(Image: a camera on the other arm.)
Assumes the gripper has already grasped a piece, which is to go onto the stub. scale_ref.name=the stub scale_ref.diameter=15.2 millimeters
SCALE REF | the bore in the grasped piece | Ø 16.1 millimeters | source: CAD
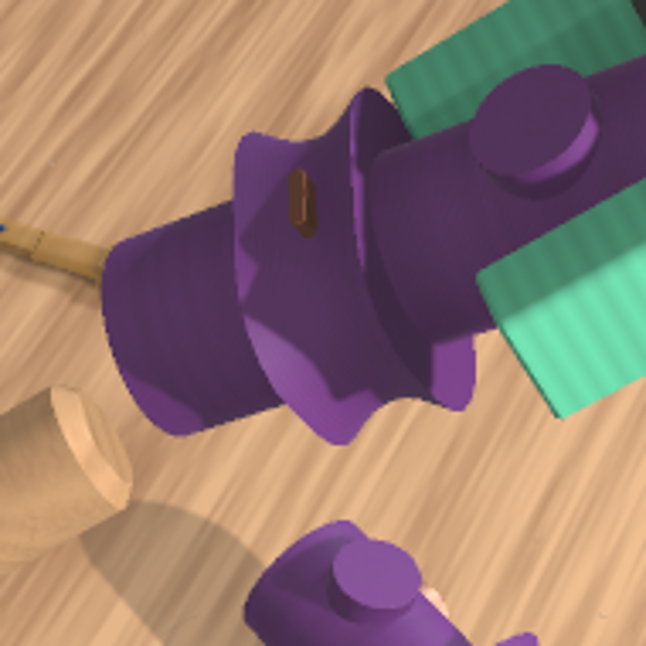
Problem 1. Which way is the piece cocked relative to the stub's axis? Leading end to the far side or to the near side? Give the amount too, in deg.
far side, 14°

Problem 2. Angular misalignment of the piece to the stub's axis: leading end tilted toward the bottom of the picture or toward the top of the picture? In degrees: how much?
up, 10°

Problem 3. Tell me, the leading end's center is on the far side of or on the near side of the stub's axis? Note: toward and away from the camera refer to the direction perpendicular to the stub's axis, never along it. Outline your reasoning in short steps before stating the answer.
Leading end at [153, 339], stub at [105, 437]
Gap along the axis ≈ 6.0 mm
Pushed straight on, it lands at [107, 365]
Its miss has a component of 37.4 px to the far side
Scale that way ≈ 2.01 px/mm
Offset = 37.4 / 2.01 = 18.6 mm
Answer: far side
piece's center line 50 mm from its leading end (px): [588, 188]
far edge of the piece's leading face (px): [192, 323]
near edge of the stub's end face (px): [95, 443]
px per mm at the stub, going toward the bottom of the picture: 9.5
